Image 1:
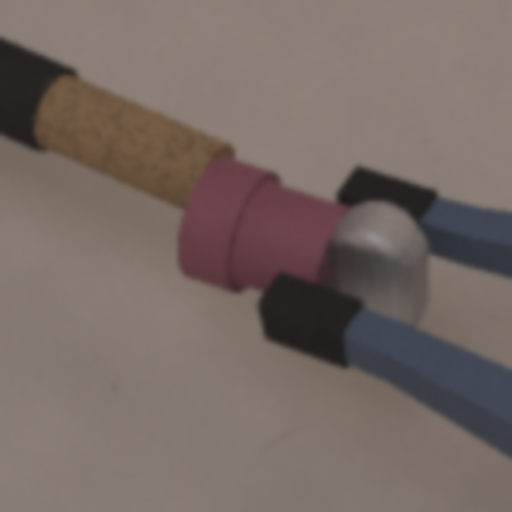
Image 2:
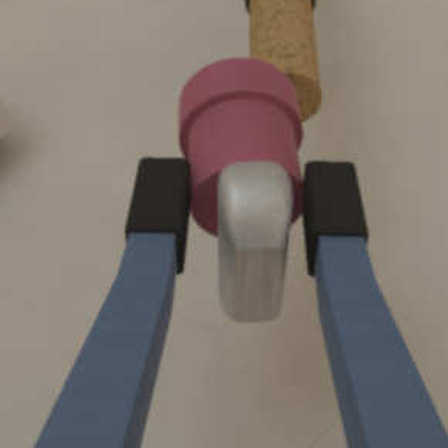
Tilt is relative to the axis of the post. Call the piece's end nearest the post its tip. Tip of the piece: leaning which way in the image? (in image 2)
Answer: Left
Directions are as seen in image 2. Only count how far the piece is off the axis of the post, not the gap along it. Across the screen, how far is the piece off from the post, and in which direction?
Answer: 11.2 mm to the left
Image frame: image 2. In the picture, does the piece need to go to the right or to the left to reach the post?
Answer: It needs to go to the right.
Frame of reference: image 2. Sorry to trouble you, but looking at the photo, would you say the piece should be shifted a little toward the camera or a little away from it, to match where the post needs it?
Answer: away
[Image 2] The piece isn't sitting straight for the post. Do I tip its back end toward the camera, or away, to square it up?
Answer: Away
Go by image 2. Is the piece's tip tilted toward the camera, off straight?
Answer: No.
